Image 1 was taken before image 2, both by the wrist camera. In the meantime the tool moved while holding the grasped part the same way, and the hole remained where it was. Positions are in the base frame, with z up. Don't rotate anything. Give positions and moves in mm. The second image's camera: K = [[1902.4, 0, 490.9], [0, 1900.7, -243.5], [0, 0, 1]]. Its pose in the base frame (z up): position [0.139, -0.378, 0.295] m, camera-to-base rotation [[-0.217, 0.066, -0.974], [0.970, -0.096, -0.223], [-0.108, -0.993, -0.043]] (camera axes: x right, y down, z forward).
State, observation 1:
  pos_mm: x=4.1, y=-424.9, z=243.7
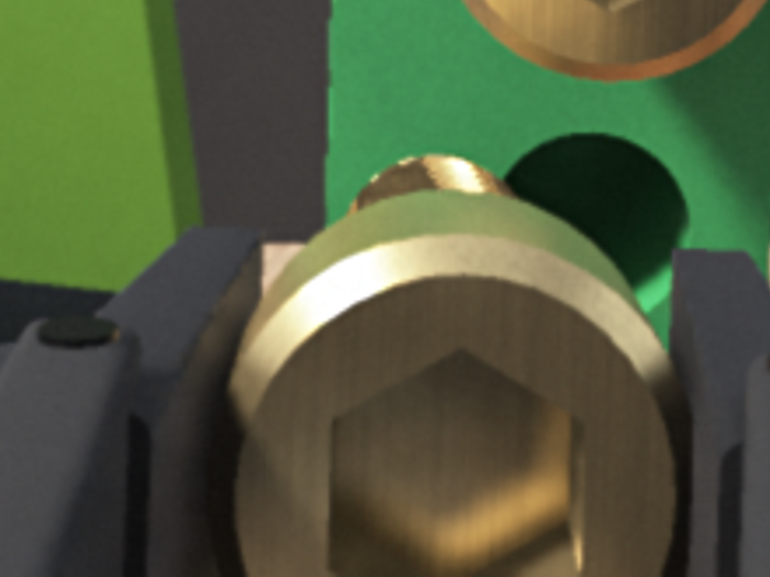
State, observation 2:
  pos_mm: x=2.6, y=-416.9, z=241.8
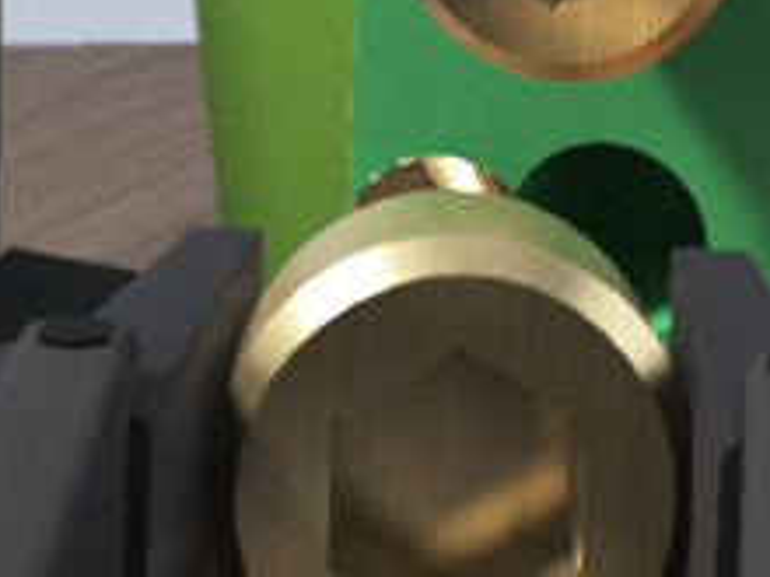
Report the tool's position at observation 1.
x=4.1, y=-424.9, z=243.7
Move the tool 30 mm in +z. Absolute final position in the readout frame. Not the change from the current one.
x=2.6, y=-416.9, z=271.8
